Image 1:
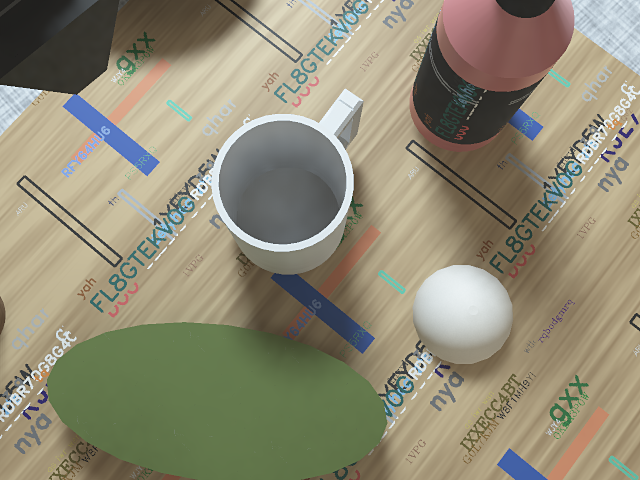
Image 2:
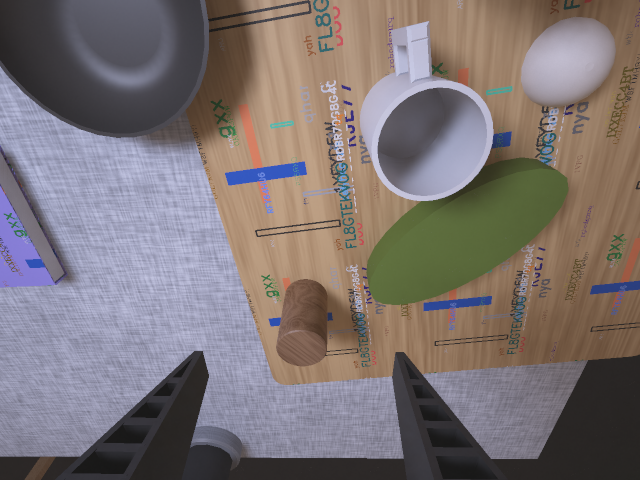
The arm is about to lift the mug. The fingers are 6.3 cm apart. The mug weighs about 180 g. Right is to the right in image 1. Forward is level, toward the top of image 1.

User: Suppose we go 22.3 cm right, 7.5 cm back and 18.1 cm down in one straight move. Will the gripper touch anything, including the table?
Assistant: No.
